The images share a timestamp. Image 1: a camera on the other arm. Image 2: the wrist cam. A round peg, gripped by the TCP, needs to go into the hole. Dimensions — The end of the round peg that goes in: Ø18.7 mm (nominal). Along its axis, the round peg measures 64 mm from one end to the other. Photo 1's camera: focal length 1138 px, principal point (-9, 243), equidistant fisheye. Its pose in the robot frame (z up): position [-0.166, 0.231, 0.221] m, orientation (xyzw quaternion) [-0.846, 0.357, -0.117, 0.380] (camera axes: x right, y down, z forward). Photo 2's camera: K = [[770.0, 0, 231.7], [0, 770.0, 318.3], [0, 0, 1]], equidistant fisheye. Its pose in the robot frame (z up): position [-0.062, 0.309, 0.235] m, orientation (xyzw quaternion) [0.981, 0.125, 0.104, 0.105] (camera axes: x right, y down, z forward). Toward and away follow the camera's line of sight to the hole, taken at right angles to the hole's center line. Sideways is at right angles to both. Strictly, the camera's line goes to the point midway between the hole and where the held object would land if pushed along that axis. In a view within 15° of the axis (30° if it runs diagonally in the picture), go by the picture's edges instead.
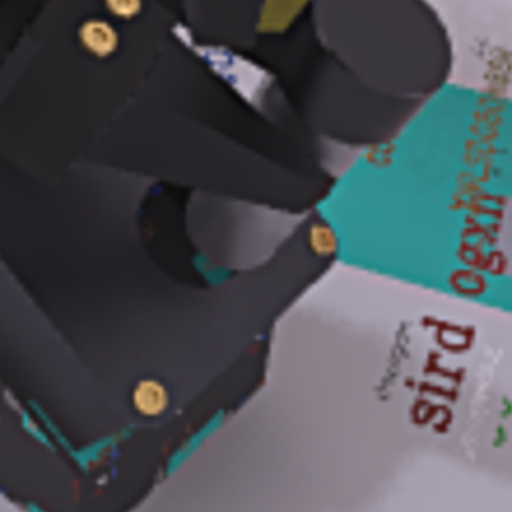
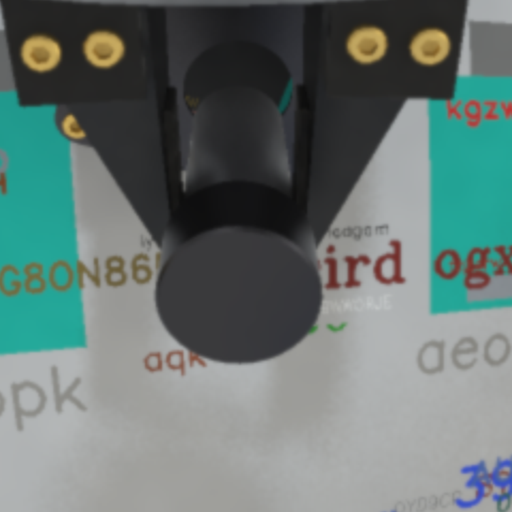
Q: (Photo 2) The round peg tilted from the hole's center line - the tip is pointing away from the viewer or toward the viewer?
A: Away
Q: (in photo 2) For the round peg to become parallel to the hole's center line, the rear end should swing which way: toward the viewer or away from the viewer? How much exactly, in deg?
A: 9° away
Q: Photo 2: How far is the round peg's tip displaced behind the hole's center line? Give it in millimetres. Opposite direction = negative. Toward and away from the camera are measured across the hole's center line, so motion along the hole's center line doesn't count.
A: 4.1
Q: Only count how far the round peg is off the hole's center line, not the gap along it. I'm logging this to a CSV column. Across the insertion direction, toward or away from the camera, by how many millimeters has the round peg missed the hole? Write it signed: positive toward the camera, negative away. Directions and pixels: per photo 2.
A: -4.1
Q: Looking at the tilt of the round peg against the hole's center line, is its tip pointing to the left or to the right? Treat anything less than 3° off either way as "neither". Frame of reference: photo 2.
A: neither
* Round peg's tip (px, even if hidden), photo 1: (229, 227)
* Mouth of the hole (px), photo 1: (192, 230)
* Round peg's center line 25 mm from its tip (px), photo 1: (282, 161)
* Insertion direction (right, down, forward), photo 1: [-0.32, 0.36, 0.88]
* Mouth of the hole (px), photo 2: (237, 90)
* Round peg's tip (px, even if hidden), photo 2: (237, 125)
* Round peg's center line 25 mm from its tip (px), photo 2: (238, 177)
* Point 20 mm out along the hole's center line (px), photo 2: (238, 138)
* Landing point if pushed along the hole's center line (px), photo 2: (237, 106)
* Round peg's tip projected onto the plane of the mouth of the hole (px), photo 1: (208, 243)
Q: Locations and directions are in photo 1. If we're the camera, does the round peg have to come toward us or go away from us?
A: toward us
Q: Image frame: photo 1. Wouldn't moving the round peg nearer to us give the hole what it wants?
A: Yes
